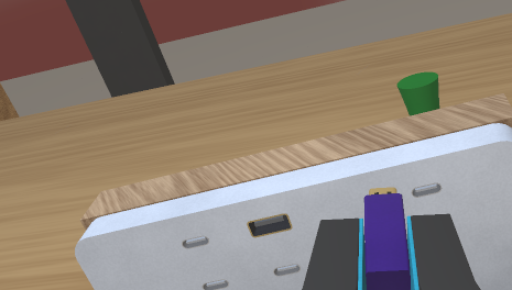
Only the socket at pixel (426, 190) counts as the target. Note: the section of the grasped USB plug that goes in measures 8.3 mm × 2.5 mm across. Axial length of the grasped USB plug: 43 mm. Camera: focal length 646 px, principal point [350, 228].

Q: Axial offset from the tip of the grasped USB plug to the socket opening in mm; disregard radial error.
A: 6.9 mm
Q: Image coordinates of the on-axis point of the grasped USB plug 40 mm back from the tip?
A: [387, 274]
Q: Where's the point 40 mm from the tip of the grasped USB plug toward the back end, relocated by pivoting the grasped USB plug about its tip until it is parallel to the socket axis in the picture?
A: [387, 268]
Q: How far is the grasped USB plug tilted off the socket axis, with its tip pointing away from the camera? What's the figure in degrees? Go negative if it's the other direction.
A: -3
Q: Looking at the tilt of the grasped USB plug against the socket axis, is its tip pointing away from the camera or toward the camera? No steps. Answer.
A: toward
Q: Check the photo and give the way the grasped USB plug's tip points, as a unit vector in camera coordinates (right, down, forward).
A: [0.01, -0.56, 0.83]
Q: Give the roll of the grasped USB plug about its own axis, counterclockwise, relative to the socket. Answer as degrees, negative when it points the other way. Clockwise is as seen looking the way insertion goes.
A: -11
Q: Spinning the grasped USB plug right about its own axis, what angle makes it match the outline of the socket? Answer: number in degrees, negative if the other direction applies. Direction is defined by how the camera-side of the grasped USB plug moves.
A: -11
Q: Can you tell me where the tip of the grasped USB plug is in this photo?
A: [382, 190]
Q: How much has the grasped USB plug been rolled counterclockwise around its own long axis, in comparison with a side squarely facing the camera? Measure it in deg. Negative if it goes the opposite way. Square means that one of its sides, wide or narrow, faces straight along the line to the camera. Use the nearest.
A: -1
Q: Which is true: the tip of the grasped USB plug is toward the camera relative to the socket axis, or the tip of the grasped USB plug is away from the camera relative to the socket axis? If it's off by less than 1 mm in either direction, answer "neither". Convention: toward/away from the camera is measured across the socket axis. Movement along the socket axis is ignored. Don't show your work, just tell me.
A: toward
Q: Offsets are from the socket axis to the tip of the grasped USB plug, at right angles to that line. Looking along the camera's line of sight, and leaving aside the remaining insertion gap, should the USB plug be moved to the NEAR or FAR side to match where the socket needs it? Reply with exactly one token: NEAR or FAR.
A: FAR
